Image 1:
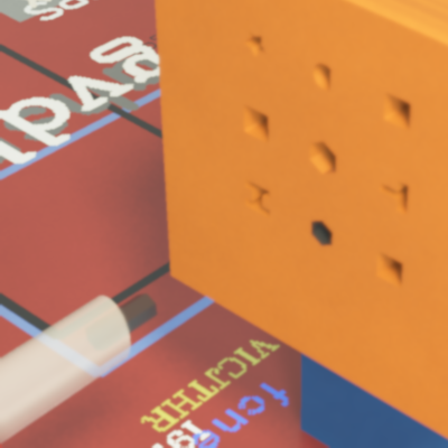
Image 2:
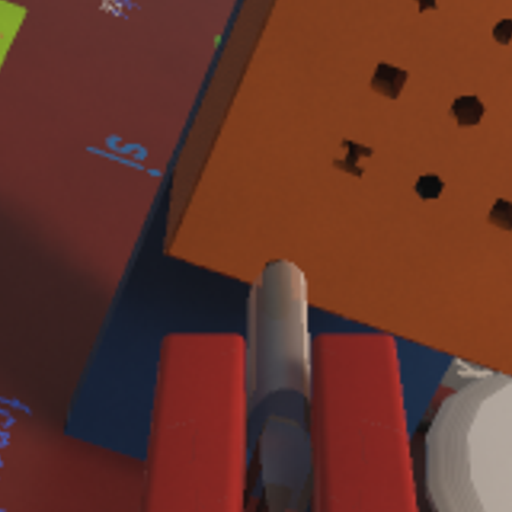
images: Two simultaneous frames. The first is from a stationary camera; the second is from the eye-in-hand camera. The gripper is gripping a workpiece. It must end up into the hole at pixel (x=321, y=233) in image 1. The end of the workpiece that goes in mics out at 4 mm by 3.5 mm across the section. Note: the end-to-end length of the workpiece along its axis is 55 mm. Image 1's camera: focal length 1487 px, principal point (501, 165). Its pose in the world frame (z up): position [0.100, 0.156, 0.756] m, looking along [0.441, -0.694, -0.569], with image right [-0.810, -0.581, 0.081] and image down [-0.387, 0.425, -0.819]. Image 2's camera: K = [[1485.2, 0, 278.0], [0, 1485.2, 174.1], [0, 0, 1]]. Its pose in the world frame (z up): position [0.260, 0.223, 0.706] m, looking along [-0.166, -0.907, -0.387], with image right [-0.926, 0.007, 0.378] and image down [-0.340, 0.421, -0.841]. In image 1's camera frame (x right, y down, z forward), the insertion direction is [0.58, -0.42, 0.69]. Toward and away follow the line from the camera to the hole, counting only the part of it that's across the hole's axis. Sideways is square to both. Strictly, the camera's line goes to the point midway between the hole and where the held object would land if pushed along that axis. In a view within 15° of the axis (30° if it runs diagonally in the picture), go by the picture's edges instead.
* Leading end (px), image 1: (148, 304)
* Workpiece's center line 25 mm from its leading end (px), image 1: (1, 400)
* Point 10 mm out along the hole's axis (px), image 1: (271, 267)
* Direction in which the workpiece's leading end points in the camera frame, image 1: [0.58, -0.42, 0.69]
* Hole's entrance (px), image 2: (429, 186)
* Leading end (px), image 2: (276, 271)
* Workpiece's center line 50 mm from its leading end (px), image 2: (279, 505)
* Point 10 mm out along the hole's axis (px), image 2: (436, 218)
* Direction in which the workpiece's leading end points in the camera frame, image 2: [-0.01, -0.42, 0.91]
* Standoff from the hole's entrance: 15.4 mm
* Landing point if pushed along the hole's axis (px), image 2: (275, 219)
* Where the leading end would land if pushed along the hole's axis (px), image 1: (226, 252)
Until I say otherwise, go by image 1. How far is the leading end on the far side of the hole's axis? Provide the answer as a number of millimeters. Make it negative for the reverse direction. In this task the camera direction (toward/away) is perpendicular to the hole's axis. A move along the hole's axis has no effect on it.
21.6
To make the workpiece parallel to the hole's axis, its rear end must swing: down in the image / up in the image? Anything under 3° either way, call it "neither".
neither
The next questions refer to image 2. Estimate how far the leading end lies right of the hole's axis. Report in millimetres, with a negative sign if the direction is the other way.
-22.1
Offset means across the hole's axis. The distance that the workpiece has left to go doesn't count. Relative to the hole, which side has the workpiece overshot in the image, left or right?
Left
